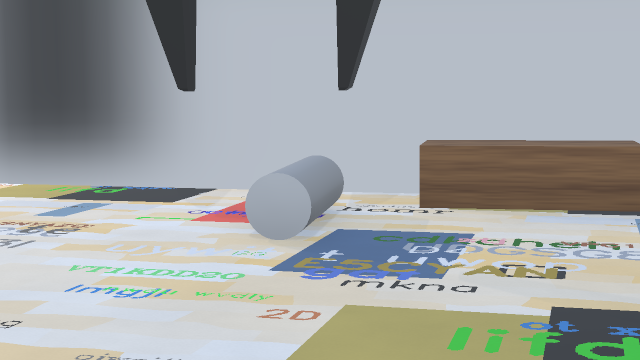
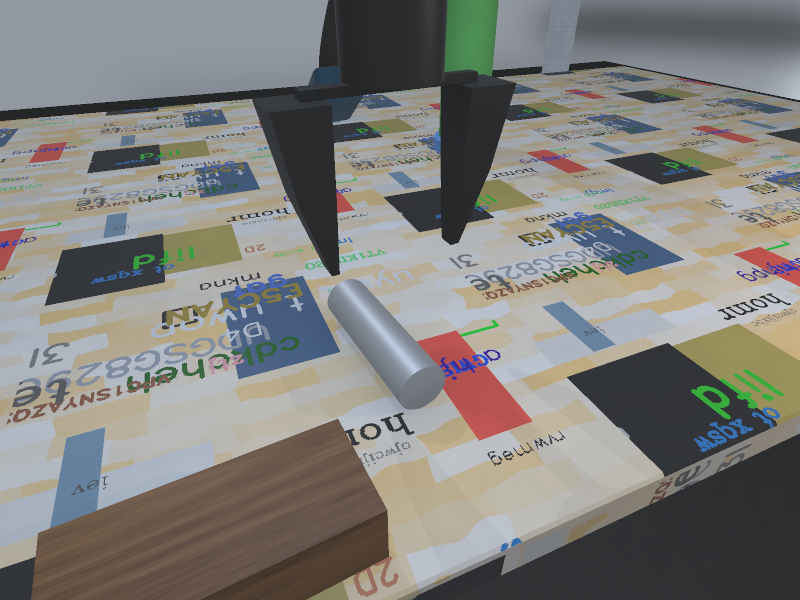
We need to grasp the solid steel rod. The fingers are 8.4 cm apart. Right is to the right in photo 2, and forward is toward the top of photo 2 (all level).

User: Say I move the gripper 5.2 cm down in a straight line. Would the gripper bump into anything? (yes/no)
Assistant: no
